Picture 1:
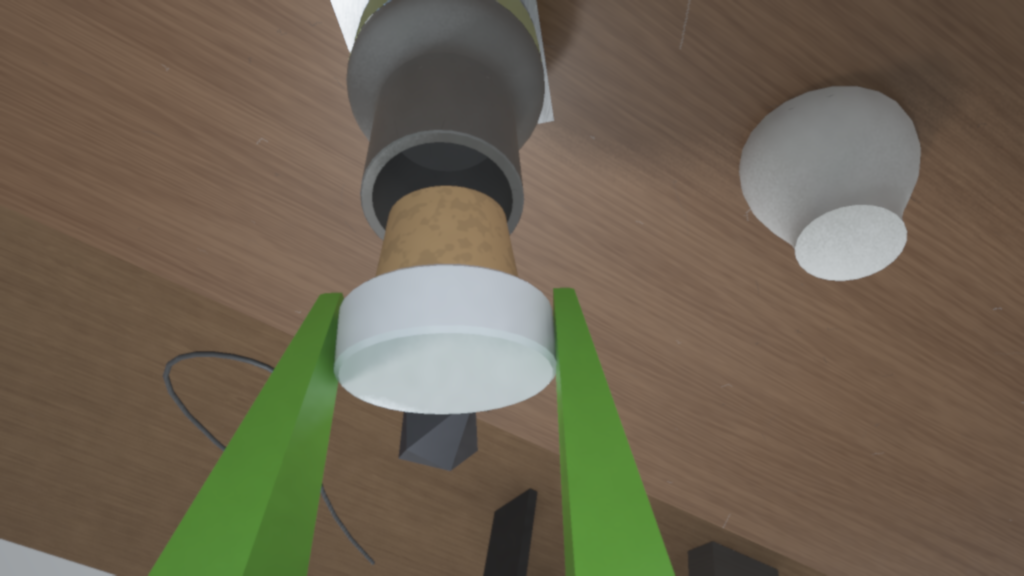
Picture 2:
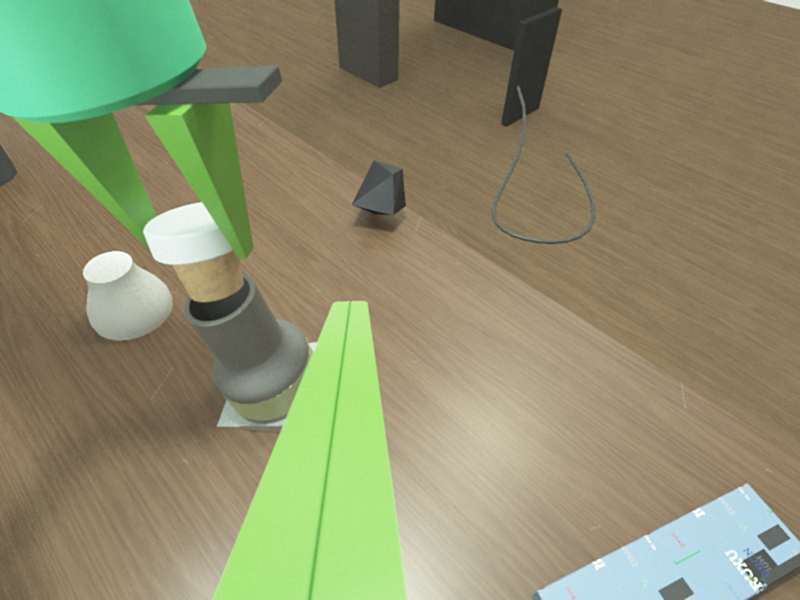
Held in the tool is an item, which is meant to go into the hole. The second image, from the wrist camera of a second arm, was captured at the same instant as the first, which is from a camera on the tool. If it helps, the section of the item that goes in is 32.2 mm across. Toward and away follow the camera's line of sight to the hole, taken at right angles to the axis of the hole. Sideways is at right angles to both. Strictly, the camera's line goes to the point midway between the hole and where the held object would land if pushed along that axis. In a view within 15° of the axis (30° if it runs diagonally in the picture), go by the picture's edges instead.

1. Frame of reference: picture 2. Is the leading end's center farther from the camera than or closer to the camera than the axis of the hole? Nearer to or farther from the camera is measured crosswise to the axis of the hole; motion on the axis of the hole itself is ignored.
farther
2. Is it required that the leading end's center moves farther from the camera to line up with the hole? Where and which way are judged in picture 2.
no
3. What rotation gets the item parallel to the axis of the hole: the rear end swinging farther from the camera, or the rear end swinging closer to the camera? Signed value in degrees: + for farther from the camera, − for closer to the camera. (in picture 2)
-10
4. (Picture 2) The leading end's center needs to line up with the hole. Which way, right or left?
left
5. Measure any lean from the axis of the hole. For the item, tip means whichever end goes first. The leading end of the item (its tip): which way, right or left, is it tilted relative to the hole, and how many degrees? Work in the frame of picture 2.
Left, 13°
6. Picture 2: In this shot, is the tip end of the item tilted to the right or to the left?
It's tilted to the left.
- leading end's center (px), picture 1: (447, 222)
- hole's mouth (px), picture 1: (443, 203)
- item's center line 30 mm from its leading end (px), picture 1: (447, 339)
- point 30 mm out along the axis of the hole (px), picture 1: (439, 292)
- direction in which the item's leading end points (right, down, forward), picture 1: [-0.05, -0.87, 0.49]
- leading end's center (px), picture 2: (217, 287)
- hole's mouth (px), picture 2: (219, 297)
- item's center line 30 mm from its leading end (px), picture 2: (198, 234)
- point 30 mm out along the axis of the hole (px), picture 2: (190, 254)
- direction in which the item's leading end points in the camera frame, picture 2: [0.10, 0.85, 0.51]
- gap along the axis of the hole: 4 mm
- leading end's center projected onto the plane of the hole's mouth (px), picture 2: (220, 293)
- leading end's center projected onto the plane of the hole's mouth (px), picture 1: (448, 212)
